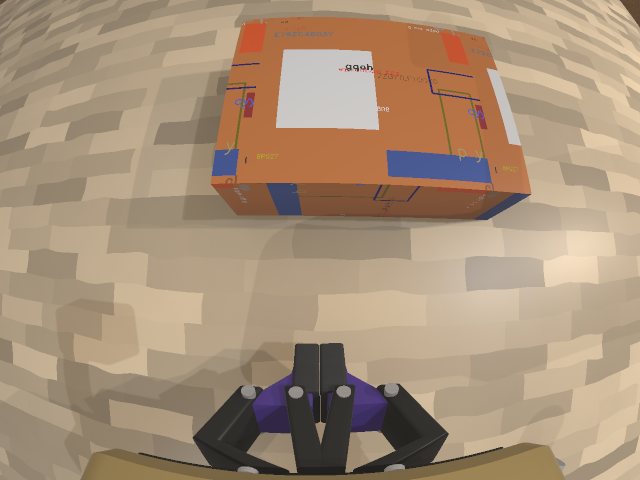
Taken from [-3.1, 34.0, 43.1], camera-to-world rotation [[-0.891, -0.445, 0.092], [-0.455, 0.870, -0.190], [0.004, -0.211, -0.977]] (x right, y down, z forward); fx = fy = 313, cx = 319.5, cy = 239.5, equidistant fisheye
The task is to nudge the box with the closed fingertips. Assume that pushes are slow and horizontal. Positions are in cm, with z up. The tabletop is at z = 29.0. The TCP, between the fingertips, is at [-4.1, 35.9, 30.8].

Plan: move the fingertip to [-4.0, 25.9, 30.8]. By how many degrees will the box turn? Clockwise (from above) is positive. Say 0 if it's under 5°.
-17

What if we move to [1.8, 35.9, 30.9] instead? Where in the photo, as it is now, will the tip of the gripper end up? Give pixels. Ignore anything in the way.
[190, 290]
